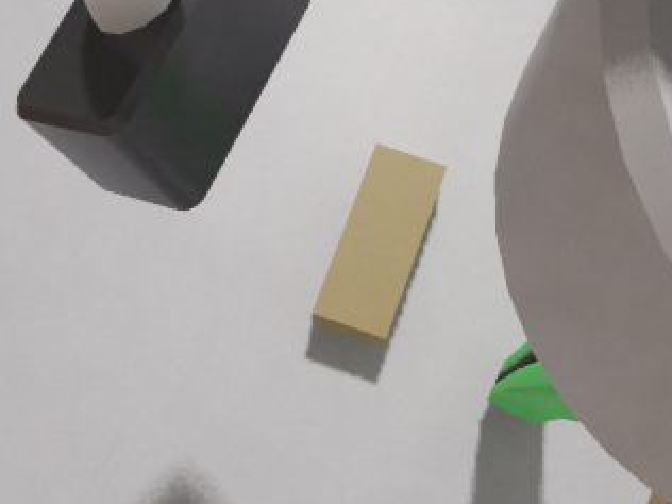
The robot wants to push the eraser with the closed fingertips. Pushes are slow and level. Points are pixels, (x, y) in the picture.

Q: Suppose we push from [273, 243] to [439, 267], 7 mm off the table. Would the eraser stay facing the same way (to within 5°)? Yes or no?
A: No
